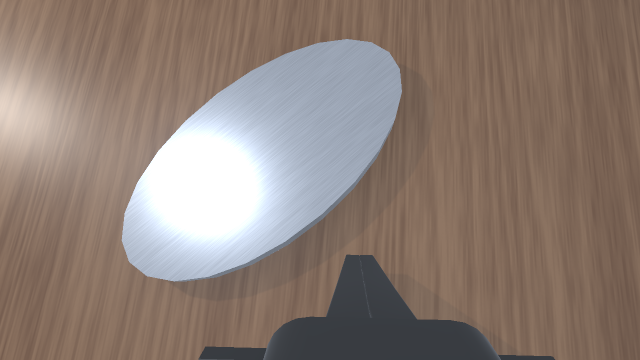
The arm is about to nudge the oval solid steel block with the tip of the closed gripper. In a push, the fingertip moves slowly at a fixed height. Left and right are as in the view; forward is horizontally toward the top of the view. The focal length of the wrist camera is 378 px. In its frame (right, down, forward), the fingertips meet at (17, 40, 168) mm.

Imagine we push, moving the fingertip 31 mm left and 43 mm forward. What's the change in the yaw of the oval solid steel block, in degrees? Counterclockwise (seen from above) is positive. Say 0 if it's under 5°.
0

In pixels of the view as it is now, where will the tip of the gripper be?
(290, 177)

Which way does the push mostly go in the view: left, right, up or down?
up
